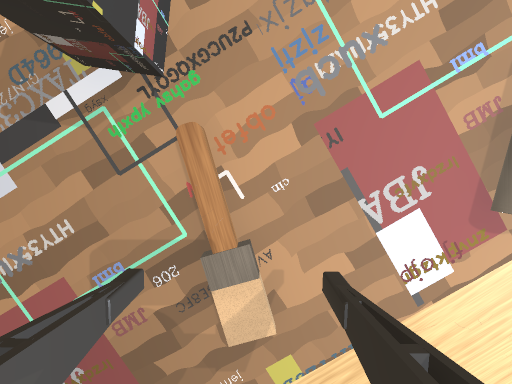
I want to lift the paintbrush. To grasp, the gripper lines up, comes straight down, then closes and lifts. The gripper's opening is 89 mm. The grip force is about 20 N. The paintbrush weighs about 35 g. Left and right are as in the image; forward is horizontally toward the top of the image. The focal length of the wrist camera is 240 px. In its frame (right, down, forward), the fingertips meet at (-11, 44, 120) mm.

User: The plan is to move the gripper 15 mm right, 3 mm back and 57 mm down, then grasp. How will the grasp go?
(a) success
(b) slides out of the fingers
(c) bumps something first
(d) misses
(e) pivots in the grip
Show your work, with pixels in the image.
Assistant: Open fingertips: (201, 247) and (321, 249)
Their height above the table: 6 mm
Way in: clear.
The fingers overlap it by 7 mm from their tips.
Width at the pads: 28 mm
Once gripped, the pads press on it about 10° from head-on.
Weight: about 35 g
Center of mass: (226, 249), 3 mm horizontally from the middle of where it's gripped
The pads can hold that.
Answer: a

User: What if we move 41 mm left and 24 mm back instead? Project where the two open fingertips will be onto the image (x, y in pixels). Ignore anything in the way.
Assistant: (66, 324) and (241, 327)

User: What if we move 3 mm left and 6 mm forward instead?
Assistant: (138, 266) and (316, 269)

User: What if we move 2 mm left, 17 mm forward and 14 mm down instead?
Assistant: (151, 238) and (312, 240)

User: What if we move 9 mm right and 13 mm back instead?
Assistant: (162, 303) and (338, 305)
